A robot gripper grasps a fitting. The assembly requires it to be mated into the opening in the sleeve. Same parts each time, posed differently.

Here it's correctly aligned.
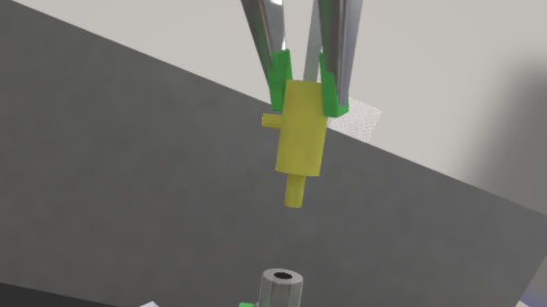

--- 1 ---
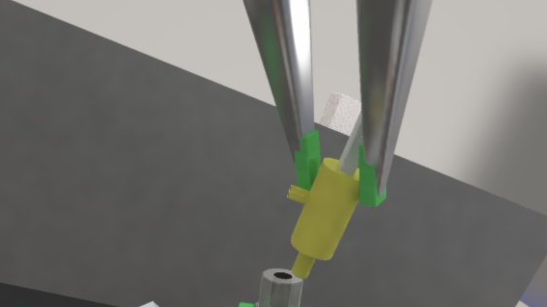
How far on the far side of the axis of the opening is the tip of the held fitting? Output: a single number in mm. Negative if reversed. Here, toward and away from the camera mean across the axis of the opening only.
-5.1
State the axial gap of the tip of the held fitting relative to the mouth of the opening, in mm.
3.6 mm

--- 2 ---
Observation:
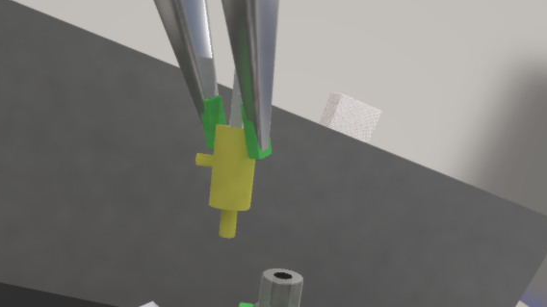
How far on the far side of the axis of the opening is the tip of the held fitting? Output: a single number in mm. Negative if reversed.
12.8
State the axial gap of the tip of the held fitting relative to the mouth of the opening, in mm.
9.9 mm

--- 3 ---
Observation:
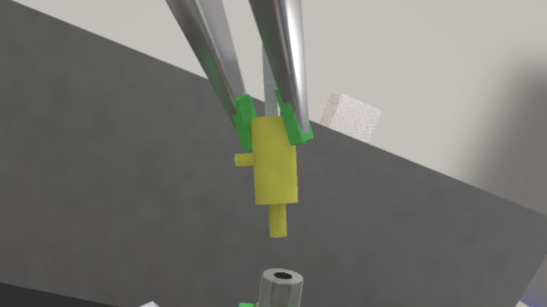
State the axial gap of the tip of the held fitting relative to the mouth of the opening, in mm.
15.7 mm

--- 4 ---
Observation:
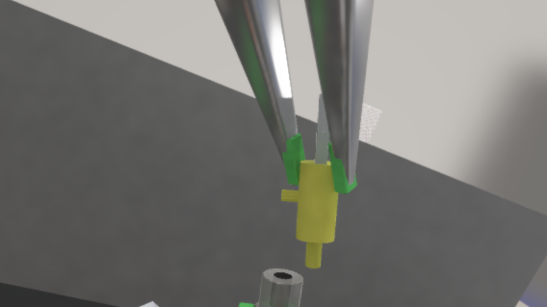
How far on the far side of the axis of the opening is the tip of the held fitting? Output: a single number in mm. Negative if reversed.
16.2
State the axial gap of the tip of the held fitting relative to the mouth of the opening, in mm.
0.4 mm

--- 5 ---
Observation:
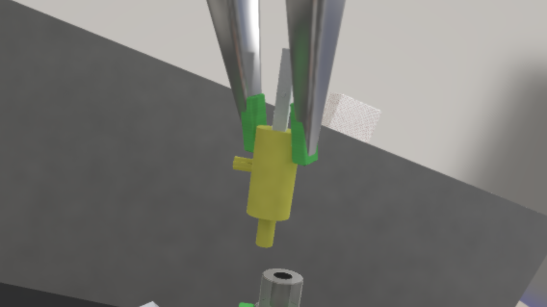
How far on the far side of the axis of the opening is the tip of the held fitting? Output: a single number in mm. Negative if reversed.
0.2
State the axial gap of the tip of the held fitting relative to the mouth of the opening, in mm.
11.7 mm

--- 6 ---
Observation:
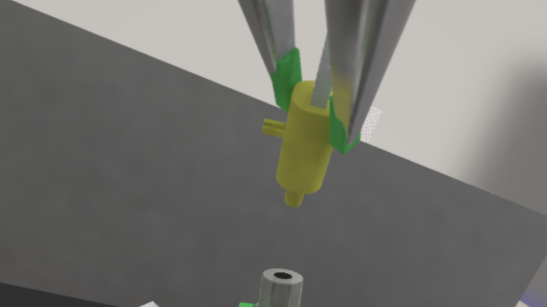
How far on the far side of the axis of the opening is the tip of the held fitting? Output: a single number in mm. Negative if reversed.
-2.6
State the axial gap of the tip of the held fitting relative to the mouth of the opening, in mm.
30.7 mm

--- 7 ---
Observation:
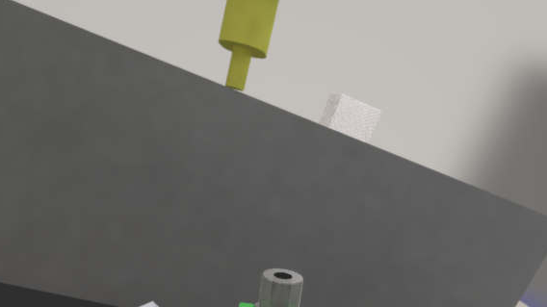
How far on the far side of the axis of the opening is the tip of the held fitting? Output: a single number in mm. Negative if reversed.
-3.5
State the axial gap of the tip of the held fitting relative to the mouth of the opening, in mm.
67.4 mm
